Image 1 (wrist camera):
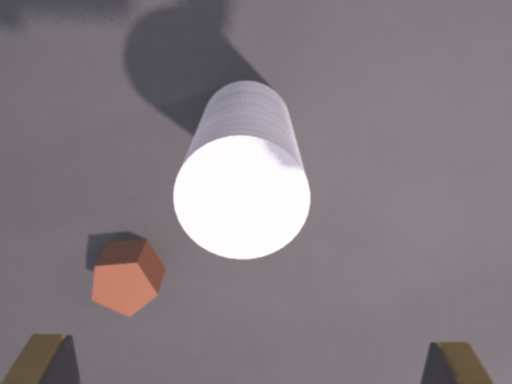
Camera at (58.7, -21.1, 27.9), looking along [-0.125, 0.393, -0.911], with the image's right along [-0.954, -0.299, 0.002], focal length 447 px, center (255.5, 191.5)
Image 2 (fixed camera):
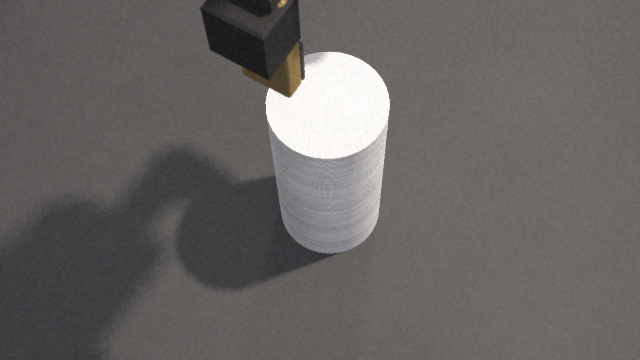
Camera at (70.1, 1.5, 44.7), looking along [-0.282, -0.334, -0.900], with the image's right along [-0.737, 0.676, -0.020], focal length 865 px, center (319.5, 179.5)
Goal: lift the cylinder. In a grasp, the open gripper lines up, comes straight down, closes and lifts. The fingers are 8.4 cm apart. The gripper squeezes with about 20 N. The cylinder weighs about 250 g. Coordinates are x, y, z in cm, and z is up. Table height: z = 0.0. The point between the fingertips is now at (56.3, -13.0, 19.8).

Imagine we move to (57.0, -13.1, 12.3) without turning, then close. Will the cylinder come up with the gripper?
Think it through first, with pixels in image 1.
Open fingertips: (128, 213) and (342, 218)
Their height above the table: 12.3 cm
Way in: clear.
Between the pads: nothing. They close 0.9 cm short of it.
Answer: No.

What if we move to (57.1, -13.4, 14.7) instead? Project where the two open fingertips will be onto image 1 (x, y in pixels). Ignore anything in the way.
(108, 237) and (353, 243)

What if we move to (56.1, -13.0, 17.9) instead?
(109, 315) and (405, 321)

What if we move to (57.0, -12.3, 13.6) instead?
(113, 247) and (339, 252)

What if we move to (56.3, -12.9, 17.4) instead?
(106, 307) and (393, 313)

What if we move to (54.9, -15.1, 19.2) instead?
(156, 299) and (504, 306)

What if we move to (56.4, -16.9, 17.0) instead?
(129, 179) and (445, 186)

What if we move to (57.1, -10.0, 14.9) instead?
(92, 319) and (320, 323)
